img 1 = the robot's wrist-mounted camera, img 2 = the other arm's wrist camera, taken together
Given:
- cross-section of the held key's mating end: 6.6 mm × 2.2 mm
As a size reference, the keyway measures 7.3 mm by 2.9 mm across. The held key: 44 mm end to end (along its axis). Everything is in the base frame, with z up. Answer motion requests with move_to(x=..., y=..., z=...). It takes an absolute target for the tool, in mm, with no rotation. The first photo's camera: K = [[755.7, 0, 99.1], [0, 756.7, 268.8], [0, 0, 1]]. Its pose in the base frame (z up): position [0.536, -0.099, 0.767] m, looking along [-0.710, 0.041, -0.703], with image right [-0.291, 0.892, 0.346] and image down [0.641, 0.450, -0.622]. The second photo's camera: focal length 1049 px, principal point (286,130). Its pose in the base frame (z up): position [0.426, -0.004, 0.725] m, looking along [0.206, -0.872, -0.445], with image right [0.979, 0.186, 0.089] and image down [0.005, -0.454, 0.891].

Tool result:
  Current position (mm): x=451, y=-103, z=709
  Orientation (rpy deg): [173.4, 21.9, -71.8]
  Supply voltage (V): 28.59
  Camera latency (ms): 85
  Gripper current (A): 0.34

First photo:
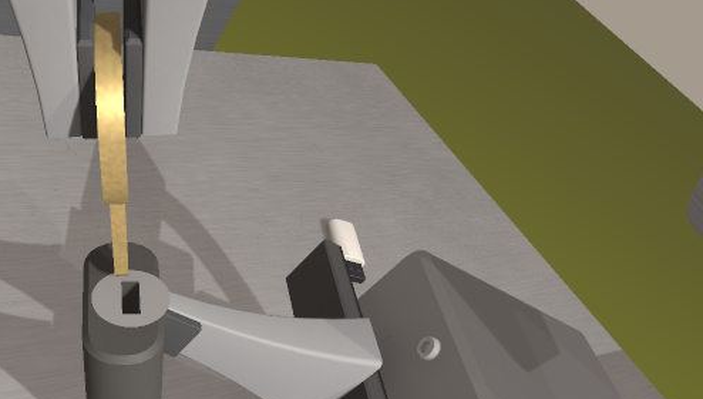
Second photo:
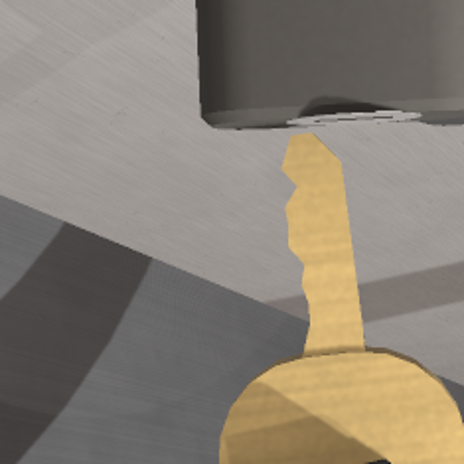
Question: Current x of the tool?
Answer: 451 mm
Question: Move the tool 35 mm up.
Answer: move_to(x=451, y=-103, z=744)
